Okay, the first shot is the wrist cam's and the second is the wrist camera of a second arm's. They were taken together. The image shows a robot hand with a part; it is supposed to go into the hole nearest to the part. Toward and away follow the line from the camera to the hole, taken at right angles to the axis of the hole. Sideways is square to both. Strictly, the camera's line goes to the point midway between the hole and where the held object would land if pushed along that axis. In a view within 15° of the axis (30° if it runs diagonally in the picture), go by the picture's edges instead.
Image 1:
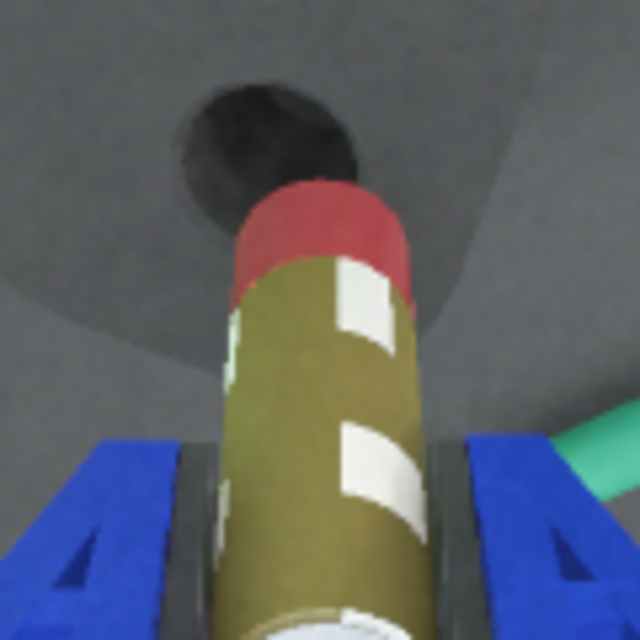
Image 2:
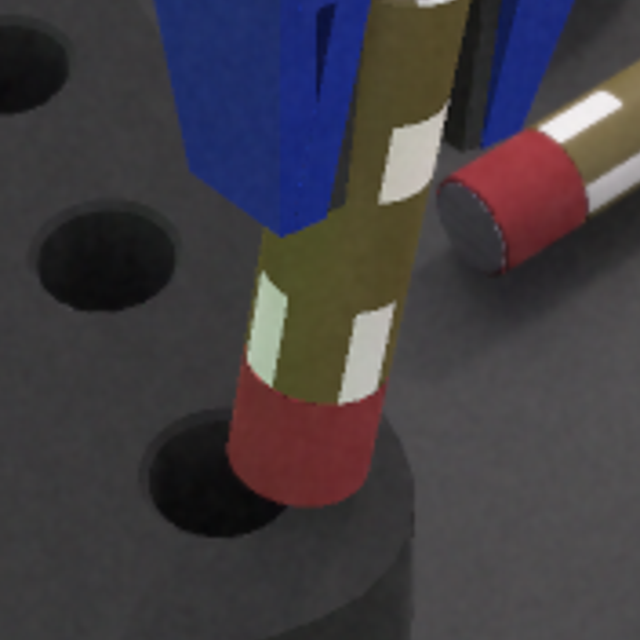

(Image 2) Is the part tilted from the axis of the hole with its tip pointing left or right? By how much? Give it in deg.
9° left

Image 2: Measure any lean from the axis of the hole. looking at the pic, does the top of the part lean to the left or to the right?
right

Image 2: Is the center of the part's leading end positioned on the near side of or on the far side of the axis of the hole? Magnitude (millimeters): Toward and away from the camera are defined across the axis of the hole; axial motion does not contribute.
1 mm to the near side

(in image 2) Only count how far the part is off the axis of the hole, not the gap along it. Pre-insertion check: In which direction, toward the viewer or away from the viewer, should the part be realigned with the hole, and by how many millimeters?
Away from the viewer, 1 mm

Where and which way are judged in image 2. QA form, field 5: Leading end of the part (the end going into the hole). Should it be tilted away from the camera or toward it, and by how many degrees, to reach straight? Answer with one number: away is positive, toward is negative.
7°

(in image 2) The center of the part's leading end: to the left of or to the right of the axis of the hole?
Right
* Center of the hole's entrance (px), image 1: (267, 172)
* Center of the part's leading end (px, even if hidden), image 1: (321, 255)
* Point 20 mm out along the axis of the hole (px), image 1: (183, 327)
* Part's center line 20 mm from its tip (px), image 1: (323, 426)
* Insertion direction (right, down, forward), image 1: [0.17, -0.39, 0.91]
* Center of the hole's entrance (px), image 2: (222, 472)
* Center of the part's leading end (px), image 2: (297, 459)
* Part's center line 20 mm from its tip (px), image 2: (338, 249)
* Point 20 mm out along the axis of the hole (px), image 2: (209, 290)
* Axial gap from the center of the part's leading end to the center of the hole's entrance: 2 mm
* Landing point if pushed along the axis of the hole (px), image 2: (298, 478)
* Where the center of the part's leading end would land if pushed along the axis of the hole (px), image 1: (329, 239)
